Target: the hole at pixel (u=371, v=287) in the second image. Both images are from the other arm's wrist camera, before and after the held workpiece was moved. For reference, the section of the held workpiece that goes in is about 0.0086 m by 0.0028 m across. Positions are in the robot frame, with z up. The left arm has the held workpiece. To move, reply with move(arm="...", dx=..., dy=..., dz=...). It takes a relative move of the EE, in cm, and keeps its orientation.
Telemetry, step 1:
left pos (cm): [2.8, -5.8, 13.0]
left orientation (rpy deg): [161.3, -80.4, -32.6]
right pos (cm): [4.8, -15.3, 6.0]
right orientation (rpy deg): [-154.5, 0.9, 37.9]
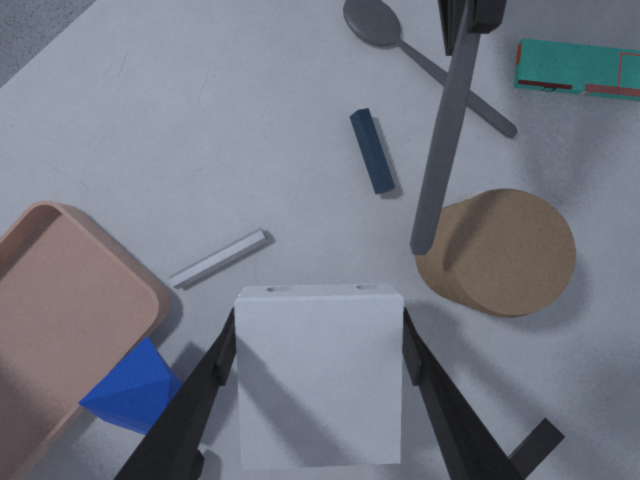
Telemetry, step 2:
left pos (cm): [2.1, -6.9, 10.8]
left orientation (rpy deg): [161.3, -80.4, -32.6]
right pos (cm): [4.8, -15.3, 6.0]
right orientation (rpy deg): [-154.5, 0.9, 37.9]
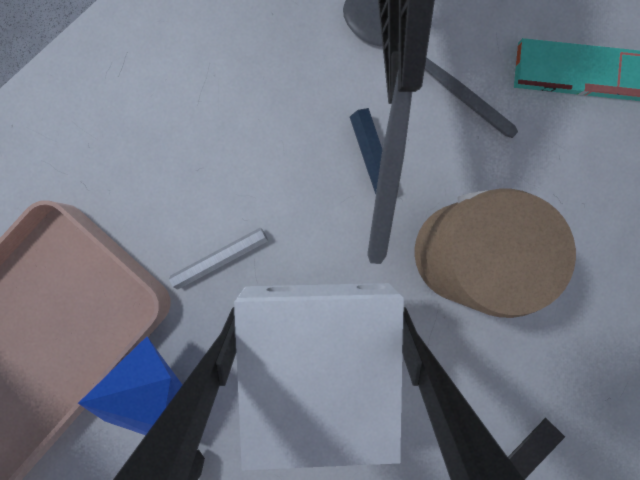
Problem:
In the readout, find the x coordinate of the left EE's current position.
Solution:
2.1 cm
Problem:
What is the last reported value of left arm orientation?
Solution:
[161.3, -80.4, -32.6]
